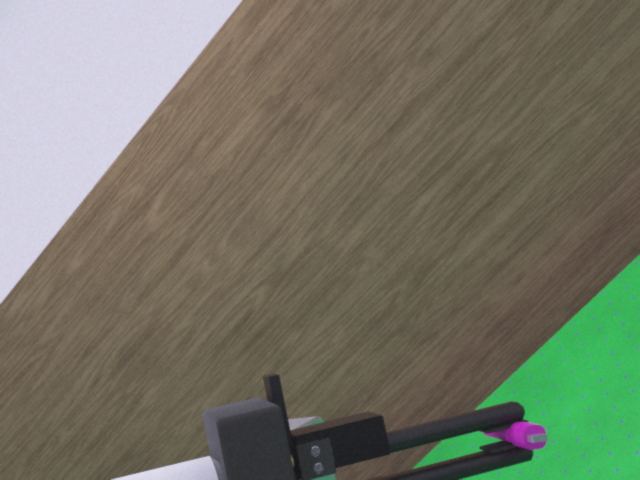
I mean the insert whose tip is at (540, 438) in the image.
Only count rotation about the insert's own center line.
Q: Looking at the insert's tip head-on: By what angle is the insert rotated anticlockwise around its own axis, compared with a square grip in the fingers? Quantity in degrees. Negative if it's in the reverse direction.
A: -6
